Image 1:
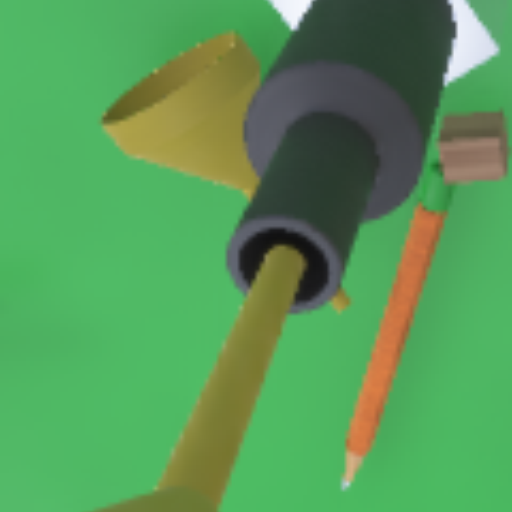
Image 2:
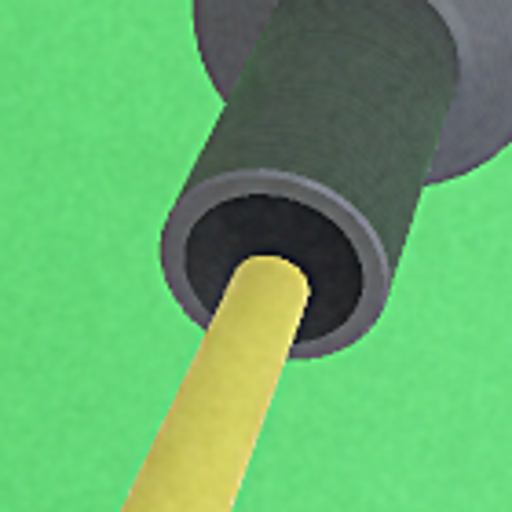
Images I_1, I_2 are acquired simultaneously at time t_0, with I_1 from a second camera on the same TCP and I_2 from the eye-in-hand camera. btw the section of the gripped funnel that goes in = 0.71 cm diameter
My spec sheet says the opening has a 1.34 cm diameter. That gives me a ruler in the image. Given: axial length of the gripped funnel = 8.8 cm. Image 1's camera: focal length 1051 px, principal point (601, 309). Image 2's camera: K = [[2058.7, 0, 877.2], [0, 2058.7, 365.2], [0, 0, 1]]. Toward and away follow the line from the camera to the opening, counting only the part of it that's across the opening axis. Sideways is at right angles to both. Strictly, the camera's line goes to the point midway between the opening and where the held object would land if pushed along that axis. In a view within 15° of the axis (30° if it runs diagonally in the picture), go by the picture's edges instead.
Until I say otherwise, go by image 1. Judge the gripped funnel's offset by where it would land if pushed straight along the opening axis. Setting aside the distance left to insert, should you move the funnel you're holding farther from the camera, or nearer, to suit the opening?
Farther

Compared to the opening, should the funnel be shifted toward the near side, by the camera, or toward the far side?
Toward the far side, 1.2 mm.
